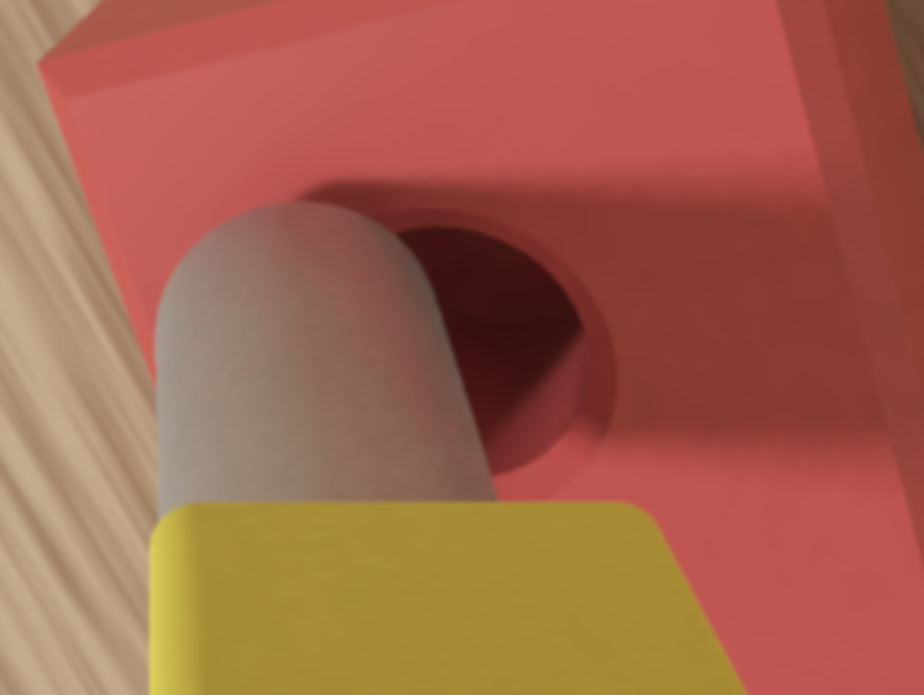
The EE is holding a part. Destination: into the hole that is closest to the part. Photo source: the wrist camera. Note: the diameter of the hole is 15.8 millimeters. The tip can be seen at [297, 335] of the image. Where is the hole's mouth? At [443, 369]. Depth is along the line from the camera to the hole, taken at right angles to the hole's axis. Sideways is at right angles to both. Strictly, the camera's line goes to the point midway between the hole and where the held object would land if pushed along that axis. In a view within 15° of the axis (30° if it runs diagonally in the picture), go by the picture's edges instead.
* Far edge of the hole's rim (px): [386, 476]
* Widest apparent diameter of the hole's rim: 285 px
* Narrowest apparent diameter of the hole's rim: 248 px
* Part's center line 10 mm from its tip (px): [309, 409]
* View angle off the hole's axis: 28°
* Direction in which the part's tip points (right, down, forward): [0.00, -0.37, 0.93]
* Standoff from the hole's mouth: 4.1 mm
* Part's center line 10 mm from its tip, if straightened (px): [249, 418]
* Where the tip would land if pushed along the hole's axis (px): [315, 304]
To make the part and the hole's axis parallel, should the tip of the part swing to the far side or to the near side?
Near side
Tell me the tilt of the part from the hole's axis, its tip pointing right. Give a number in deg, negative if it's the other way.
-15
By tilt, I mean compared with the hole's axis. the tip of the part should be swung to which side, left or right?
right
